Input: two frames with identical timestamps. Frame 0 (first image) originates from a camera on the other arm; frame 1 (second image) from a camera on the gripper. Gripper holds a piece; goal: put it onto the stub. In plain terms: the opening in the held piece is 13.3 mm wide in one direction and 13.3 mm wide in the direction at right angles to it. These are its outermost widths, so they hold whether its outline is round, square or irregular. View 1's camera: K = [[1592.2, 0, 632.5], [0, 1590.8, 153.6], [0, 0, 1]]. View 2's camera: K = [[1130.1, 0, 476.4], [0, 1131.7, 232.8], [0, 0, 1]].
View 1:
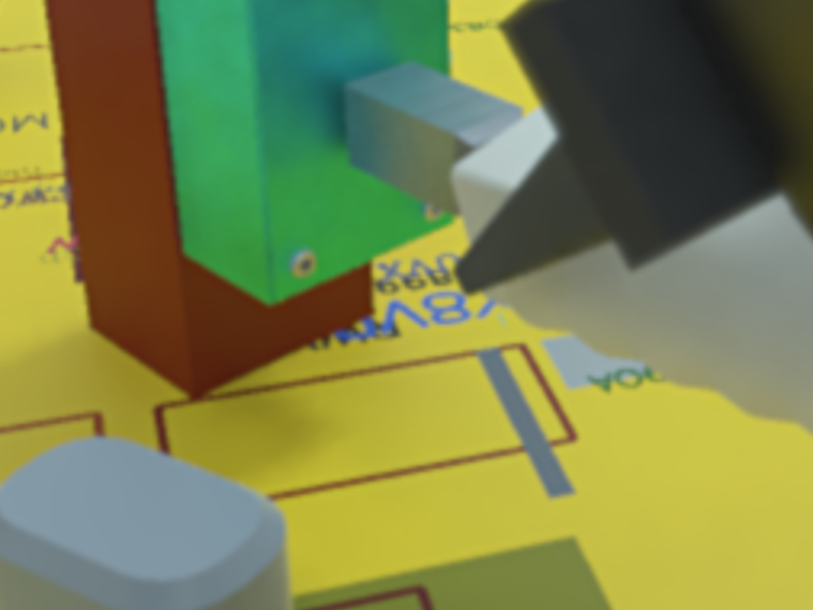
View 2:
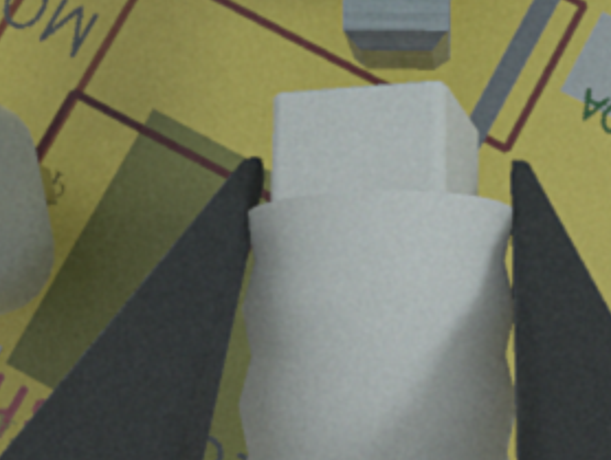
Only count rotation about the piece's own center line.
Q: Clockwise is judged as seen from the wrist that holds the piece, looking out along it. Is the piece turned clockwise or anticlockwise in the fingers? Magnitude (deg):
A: anticlockwise, 11.7°

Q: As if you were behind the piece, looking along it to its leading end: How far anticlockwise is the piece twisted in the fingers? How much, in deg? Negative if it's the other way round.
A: 11.7
